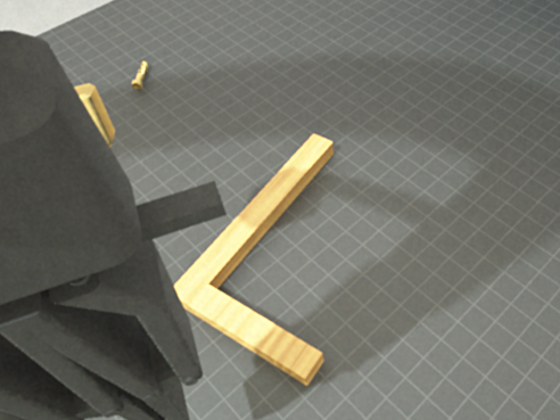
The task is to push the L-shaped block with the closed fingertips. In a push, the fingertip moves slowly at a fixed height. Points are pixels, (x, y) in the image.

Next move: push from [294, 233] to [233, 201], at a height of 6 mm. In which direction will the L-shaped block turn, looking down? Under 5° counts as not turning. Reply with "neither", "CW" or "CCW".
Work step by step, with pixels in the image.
In the image, it goes mostly left.
The center of mass is at [258, 252].
The push's line passes above the center of mass.
Pushing left, above the center of mass, turns it counterclockwise.
Answer: CCW
